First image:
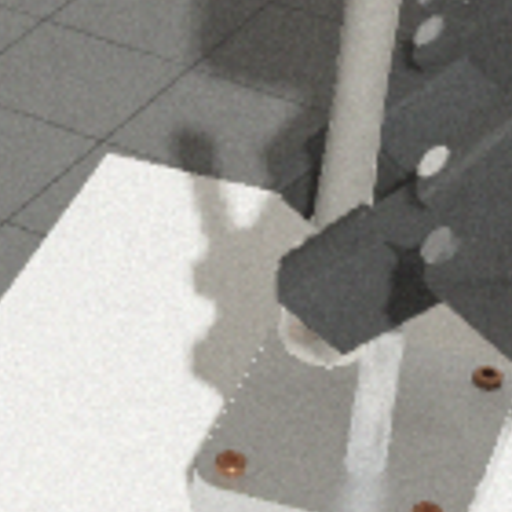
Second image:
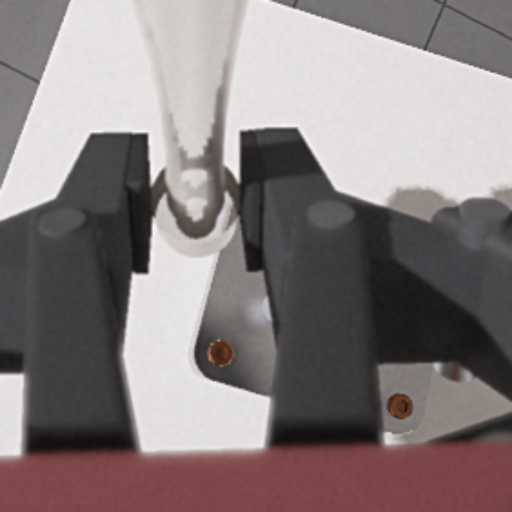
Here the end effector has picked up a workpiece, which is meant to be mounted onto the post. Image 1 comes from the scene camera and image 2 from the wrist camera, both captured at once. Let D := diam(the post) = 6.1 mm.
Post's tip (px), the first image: (386, 323)
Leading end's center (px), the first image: (324, 336)
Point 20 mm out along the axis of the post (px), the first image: (403, 206)
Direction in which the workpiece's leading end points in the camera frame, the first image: [-0.03, 0.65, 0.76]
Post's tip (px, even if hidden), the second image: (314, 293)
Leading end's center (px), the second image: (196, 218)
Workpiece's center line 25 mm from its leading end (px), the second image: (195, 175)
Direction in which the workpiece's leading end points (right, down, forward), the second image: [0.01, 0.26, 0.97]
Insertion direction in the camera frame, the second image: [-0.13, 0.26, 0.96]
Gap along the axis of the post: 11.9 mm
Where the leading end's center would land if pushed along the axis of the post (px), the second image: (186, 233)
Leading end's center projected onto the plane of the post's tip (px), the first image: (316, 405)

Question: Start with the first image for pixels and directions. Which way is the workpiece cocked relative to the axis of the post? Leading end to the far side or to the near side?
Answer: Far side

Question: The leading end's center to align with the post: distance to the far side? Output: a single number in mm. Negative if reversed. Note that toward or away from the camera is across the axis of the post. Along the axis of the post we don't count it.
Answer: 22.6

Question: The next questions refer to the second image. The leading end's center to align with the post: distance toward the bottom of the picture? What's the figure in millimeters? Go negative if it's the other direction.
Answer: 9.9
